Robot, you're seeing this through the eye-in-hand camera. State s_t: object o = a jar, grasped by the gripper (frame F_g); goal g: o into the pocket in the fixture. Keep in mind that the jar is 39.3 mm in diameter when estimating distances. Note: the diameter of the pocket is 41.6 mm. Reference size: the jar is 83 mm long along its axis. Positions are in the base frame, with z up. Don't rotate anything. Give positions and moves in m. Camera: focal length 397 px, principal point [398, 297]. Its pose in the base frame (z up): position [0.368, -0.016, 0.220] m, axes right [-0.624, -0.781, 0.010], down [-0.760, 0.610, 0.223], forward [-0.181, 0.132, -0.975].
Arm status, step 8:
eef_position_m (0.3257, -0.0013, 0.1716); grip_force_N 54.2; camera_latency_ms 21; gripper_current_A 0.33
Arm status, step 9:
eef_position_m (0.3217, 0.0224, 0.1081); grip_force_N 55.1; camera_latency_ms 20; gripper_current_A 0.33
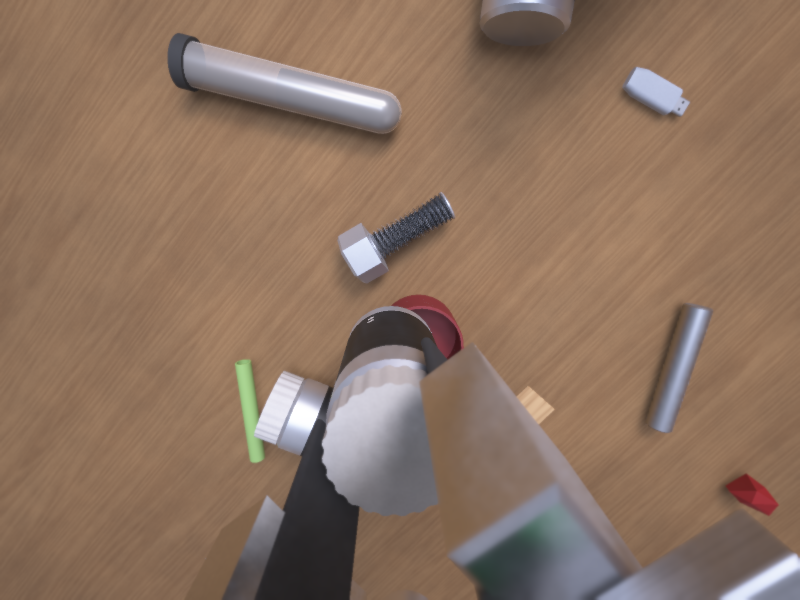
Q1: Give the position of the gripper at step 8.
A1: (0.3257, -0.0013, 0.1716)
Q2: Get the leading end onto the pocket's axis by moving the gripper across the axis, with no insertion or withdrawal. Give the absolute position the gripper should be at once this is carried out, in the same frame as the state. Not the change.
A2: (0.3058, 0.0157, 0.1081)
